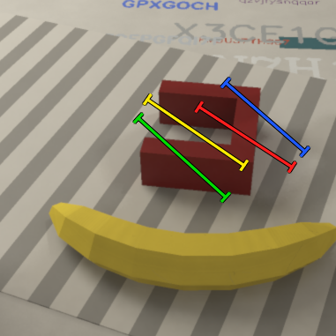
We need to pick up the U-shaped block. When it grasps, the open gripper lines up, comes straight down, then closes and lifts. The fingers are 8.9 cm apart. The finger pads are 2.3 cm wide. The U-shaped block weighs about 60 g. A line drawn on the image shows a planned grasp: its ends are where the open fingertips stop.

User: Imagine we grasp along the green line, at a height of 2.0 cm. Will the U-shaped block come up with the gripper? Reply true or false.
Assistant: true
